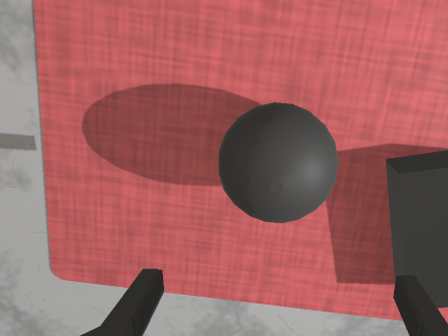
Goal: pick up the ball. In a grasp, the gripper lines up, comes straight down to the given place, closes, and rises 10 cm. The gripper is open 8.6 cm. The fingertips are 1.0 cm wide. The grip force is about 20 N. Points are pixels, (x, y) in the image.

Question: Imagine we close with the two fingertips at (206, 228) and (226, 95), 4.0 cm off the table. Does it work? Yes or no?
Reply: No
